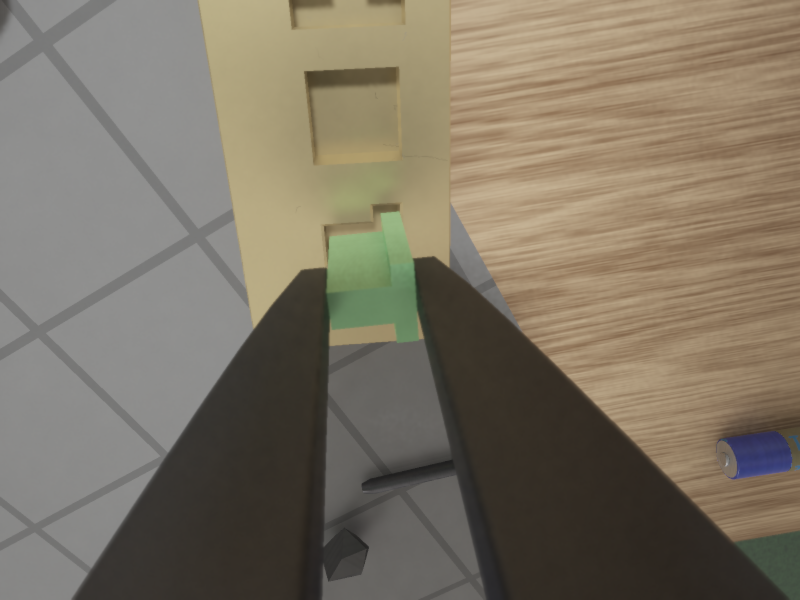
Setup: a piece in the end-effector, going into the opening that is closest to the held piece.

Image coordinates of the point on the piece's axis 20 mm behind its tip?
(370, 281)
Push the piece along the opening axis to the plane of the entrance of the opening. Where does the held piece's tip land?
(365, 235)
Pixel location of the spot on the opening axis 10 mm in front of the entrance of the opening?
(364, 258)
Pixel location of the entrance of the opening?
(363, 243)
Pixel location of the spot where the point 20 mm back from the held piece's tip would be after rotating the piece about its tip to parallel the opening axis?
(370, 283)
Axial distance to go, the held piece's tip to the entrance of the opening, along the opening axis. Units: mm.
9 mm
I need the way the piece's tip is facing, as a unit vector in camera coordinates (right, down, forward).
[-0.09, -0.43, 0.90]
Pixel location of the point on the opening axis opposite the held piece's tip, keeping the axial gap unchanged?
(364, 258)
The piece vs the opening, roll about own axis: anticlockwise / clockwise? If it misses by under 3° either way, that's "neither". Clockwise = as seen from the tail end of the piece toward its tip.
neither
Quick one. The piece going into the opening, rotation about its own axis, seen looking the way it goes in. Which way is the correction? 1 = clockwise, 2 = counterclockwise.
1
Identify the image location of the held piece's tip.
(366, 248)
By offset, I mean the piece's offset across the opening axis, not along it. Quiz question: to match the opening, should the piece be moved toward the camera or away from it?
Away from it
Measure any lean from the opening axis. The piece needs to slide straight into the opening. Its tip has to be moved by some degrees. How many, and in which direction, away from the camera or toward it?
2 degrees, toward the camera.
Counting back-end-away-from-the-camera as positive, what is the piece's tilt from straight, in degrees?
-2 degrees
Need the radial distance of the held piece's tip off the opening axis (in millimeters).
3 mm
